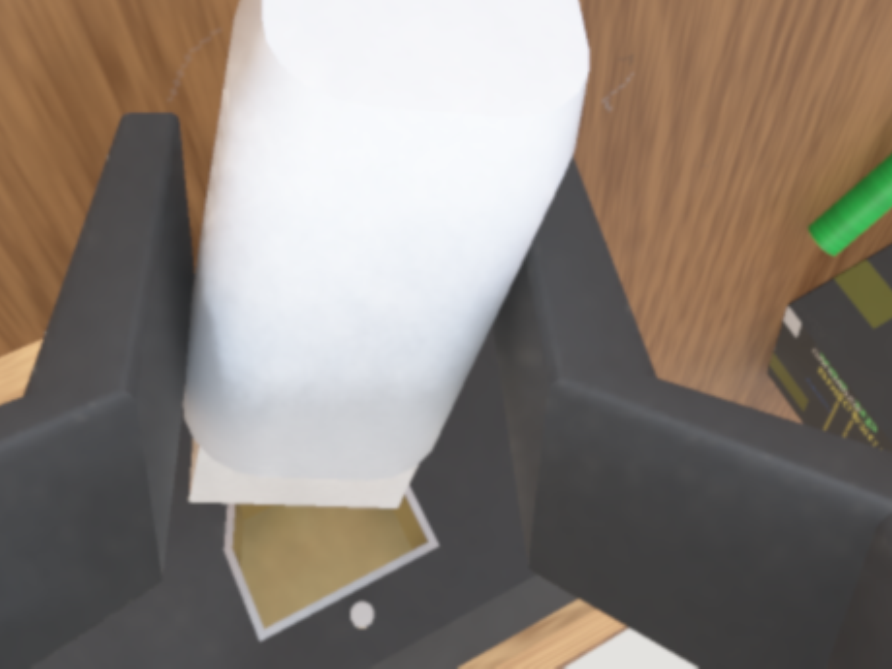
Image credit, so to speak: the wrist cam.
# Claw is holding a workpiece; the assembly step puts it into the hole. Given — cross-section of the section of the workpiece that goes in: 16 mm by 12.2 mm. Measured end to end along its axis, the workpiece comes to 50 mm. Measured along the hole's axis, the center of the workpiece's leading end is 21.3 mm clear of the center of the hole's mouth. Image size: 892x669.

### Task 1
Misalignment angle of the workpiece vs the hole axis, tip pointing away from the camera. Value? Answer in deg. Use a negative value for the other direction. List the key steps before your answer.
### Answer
Tip at (294, 429)
30 mm back along its center line: (359, 216)
If it were straight, that would be at (277, 247)
The difference has a component of 27.6 px away from the camera
At about 14.2 px/mm, that's 27.6 / 14.2 = 1.9 mm
Its tail end leans asin(1.9 / 30) = 4° that way, so its tip points towards the camera
Answer: -4
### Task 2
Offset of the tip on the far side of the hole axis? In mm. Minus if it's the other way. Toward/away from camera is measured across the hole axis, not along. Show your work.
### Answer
Tip at (294, 429), hole at (319, 519)
Gap along the axis ≈ 21.3 mm
Pushed straight in, it lands at (303, 515)
Its miss has a component of 6.0 px away from the camera
Scale that way ≈ 11.16 px/mm
Offset = 6.0 / 11.16 = 0.5 mm
Answer: 0.5
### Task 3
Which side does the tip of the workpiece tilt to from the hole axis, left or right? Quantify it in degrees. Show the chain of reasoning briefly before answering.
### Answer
Tip at (294, 429)
30 mm back along its center line: (359, 216)
If it were straight, that would be at (277, 247)
The difference has a component of 84.7 px right
At about 15.99 px/mm, that's 84.7 / 15.99 = 5.3 mm
Its tail end leans asin(5.3 / 30) = 10° that way, so its tip points left
Answer: Left, 10°
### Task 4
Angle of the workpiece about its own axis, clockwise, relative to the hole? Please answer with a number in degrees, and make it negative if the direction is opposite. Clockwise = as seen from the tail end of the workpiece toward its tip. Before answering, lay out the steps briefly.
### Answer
Across its tip, its midline runs from (194, 425) to (393, 433)
Matched to the hole, that would run from (200, 467) to (382, 394)
So it's rolled about 25° clockwise
Answer: 25
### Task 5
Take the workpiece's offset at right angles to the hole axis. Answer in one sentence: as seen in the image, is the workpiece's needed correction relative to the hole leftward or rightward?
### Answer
Its needed correction is rightward.
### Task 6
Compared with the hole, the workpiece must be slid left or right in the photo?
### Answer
Right
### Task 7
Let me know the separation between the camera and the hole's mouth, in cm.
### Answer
12.7 cm
